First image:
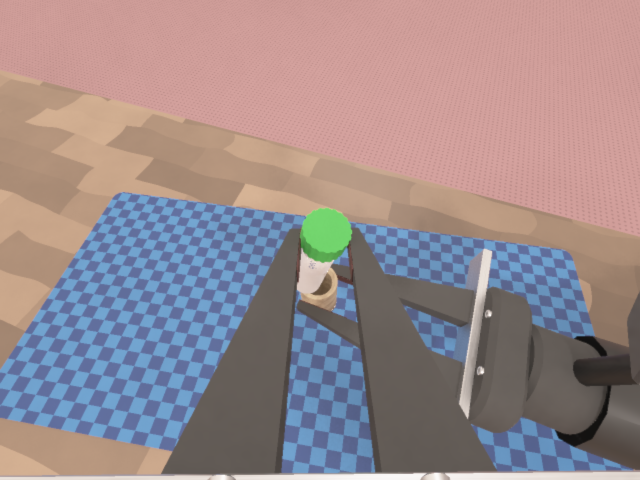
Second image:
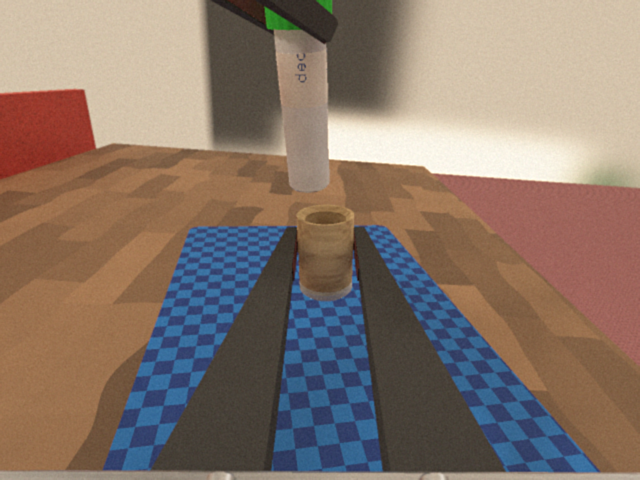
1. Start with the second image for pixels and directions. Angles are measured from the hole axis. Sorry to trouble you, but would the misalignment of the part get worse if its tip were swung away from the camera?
Yes

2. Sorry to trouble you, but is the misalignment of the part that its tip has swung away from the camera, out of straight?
Yes

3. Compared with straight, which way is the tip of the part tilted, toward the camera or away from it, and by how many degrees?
Away from the camera, 12°

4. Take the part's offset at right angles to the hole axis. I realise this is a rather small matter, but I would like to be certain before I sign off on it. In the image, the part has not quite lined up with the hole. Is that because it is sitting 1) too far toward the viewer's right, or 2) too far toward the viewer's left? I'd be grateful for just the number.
2

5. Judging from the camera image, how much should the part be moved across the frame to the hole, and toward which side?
6 mm toward the right

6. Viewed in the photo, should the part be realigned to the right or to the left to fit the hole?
Right

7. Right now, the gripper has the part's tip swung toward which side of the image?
Right

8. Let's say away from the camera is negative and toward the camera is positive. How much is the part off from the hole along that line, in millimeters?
-5 mm

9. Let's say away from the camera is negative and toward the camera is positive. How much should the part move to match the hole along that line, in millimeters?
+5 mm

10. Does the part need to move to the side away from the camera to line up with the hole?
No
